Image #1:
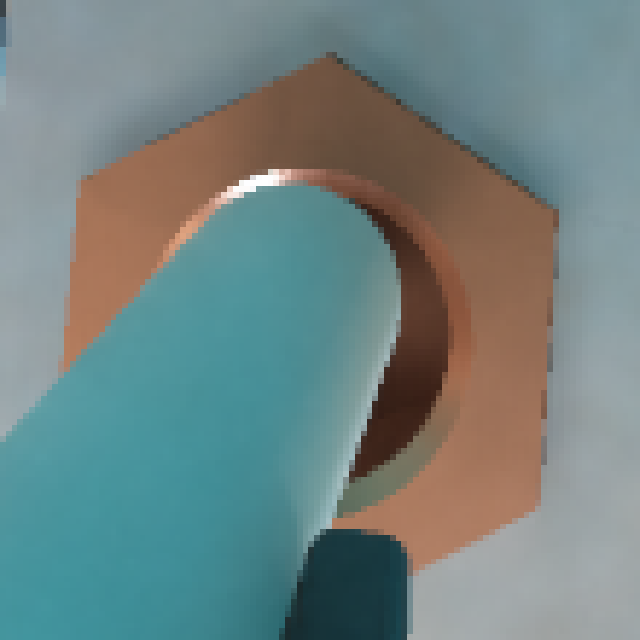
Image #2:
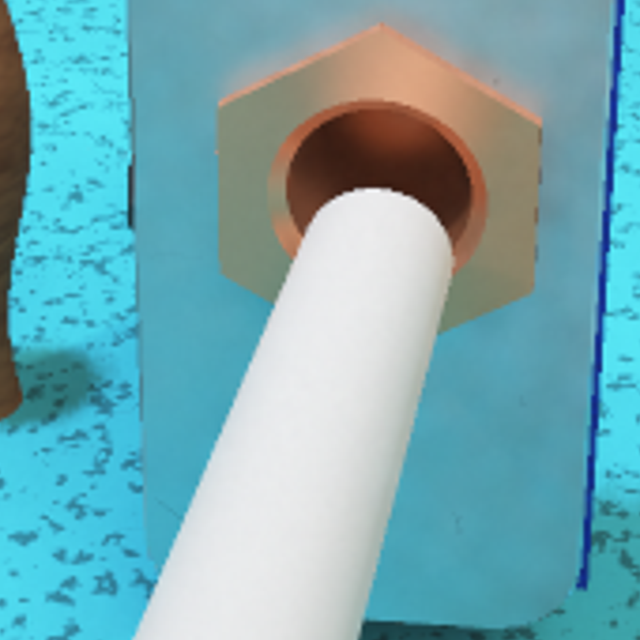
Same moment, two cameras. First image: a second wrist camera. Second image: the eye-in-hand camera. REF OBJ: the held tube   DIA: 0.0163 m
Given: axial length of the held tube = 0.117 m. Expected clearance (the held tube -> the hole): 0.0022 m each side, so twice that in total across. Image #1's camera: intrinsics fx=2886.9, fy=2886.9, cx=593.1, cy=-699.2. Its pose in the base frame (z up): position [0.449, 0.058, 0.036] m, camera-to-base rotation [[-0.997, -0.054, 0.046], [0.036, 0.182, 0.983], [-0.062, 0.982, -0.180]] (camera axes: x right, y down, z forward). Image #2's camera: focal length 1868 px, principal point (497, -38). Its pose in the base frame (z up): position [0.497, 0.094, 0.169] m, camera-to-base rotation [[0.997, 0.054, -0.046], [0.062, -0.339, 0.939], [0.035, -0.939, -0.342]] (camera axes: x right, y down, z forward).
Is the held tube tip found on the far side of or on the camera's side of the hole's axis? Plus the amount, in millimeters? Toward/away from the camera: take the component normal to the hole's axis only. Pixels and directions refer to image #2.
3 mm to the far side
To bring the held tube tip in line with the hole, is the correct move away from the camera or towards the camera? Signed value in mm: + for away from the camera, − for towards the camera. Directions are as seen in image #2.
-3
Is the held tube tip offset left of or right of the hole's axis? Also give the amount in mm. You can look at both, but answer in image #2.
2 mm right
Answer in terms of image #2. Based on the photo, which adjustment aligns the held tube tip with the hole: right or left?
Left
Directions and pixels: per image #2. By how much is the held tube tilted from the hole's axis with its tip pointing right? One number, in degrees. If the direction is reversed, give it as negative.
2
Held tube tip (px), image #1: (286, 302)
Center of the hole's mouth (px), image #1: (305, 343)
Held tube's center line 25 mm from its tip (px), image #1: (246, 368)
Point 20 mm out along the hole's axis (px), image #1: (264, 395)
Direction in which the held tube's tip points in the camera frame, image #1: [-0.01, 0.17, 0.98]
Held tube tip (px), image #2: (377, 257)
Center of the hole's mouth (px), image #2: (376, 201)
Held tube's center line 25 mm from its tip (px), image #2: (335, 383)
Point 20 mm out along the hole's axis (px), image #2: (352, 293)
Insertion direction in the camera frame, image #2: [0.06, -0.34, 0.94]
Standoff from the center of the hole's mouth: 6 mm
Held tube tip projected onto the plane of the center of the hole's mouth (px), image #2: (384, 231)
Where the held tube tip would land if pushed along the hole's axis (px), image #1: (297, 289)
